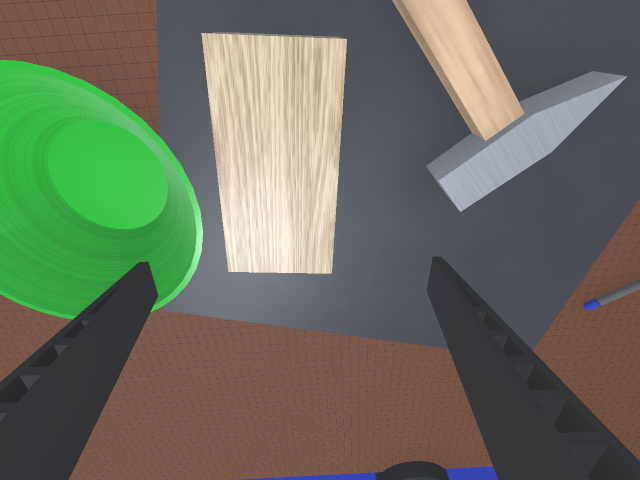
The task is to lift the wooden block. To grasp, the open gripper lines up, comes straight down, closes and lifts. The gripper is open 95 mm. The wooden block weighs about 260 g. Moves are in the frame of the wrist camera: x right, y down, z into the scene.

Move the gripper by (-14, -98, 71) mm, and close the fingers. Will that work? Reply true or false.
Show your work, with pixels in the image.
Open fingertips: (189, 84) and (364, 82)
Their height above the table: 23 mm
Way in: clear.
The fingers overlap it by 31 mm from their tips.
Width at the pads: 63 mm
Once gripped, the pads press on it head-on.
Weight: about 260 g
Center of mass: (281, 158), 40 mm horizontally from the middle of where it's gripped
The pads can hold that.
Answer: true

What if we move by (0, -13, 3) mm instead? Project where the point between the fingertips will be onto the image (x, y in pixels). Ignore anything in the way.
(292, 240)

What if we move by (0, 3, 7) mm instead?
(293, 282)

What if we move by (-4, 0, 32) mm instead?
(289, 269)

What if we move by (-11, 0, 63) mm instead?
(281, 264)

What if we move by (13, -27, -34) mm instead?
(332, 182)

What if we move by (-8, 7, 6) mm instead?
(272, 293)

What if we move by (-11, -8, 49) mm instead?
(278, 250)

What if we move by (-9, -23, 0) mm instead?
(267, 209)
